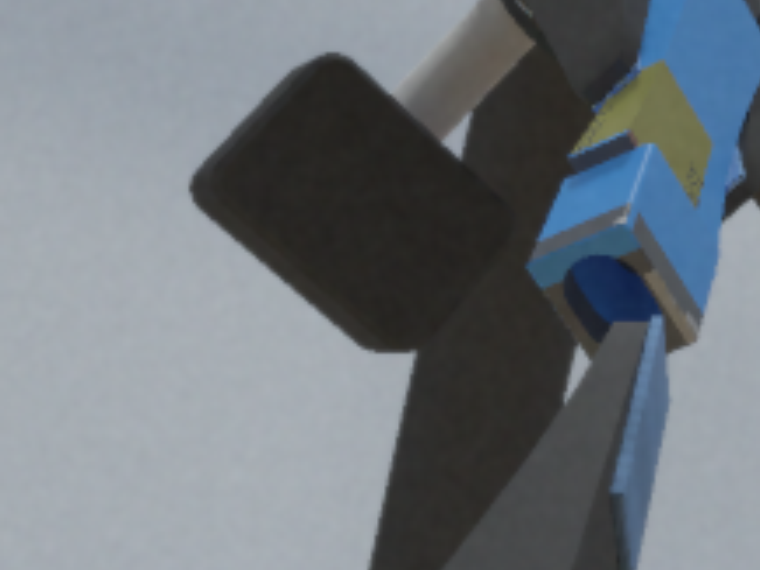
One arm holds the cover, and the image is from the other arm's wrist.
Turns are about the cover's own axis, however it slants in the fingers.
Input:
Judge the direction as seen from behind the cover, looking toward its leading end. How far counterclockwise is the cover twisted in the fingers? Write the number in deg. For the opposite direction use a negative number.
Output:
+14.4
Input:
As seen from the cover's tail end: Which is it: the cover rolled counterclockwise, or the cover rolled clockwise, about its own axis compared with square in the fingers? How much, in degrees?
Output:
14.4° counterclockwise
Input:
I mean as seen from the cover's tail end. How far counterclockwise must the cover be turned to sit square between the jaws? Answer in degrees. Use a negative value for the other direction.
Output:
-14.4
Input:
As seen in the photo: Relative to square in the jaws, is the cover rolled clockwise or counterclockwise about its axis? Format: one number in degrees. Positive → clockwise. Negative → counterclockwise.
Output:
+14.4
